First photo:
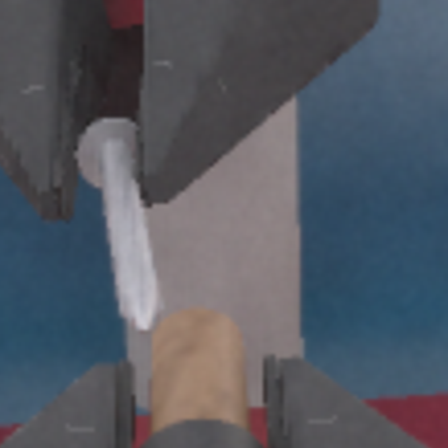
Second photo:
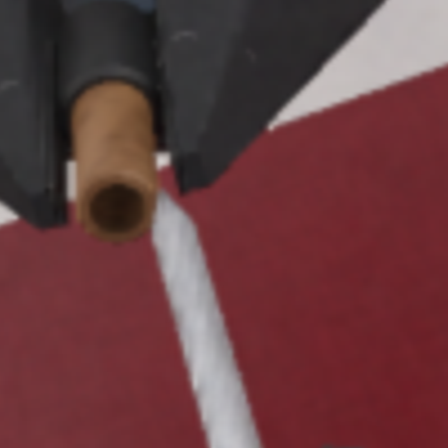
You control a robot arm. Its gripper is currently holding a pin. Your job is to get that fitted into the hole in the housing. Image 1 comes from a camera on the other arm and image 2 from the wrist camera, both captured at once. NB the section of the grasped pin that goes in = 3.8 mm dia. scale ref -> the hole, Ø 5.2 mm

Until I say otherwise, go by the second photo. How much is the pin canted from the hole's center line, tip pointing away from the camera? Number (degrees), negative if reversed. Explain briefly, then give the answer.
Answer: If it were straight, the pin would be seen about 31° from end-on
It's seen about 38° from end-on
Its tail end leans 38 - 31 = 7° farther from the camera, so its tip points closer to the camera
Final answer: -7
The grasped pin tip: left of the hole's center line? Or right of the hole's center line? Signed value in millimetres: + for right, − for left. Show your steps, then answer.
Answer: Tip at (162, 192), hole at (117, 209)
Gap along the axis ≈ 0.7 mm
Pushed straight in, it lands at (161, 189)
Its miss has a component of 45.3 px right
Scale that way ≈ 11.01 px/mm
Offset = 45.3 / 11.01 = 4.1 mm
Final answer: +4.1
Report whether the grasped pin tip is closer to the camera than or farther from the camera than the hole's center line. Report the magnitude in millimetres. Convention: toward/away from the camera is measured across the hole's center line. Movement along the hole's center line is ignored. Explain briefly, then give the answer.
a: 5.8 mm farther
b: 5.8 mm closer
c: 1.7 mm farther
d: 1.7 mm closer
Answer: The second photo: tip at (162, 192), hole at (117, 209)
The first photo: tip at (145, 332), hole at (197, 343)
Let g be the gap along the axis, d the offset away from the second photo's camera, and s the offset to the right in the second photo
s ≈ 4.1 mm
In the second photo it looks -1.2 mm out along the axis: 0.51 g + 0.86 d - 0.02 s = -1.2
In the first photo it looks 1.1 mm out along the axis: 0.56 g - 0.81 d - 0.16 s = 1.1
Solving: g = 0.7 mm, d = -1.7 mm
Final answer: d
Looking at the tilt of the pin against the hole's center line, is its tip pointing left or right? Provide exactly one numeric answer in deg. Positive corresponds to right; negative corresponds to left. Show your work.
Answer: Tip at (162, 192)
30 mm back along its center line: (228, 422)
If it were straight, that would be at (183, 390)
The difference has a component of 43.1 px right
At about 12.87 px/mm, that's 43.1 / 12.87 = 3.3 mm
Its tail end leans asin(3.3 / 30) = 6° that way, so its tip points left
Final answer: -6
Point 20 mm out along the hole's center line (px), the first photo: (192, 226)
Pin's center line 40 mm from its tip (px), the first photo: (117, 175)
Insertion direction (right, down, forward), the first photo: [-0.06, 0.55, -0.83]
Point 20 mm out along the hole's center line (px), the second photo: (126, 334)
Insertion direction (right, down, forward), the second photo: [-0.01, -0.61, 0.79]
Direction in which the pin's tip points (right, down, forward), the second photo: [-0.13, -0.70, 0.71]
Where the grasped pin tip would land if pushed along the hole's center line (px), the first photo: (145, 336)
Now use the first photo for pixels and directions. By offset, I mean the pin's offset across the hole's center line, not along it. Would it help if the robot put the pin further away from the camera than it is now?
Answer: Yes
